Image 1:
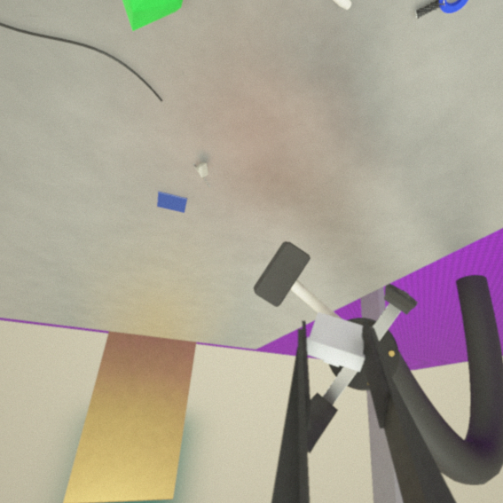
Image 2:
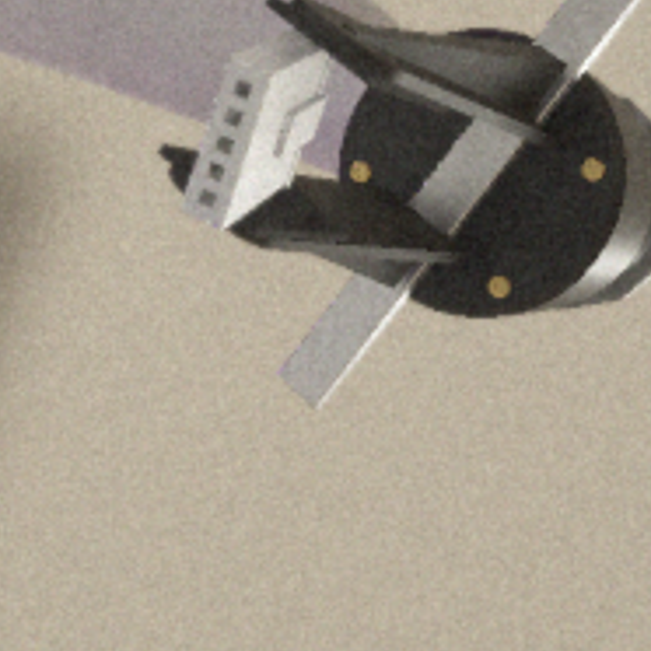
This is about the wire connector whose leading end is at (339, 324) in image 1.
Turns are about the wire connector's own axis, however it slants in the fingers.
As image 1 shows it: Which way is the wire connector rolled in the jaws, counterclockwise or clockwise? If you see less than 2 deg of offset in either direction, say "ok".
clockwise

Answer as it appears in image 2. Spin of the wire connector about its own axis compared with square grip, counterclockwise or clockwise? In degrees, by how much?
counterclockwise, 15 deg

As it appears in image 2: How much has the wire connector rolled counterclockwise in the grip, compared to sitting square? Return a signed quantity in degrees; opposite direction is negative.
15
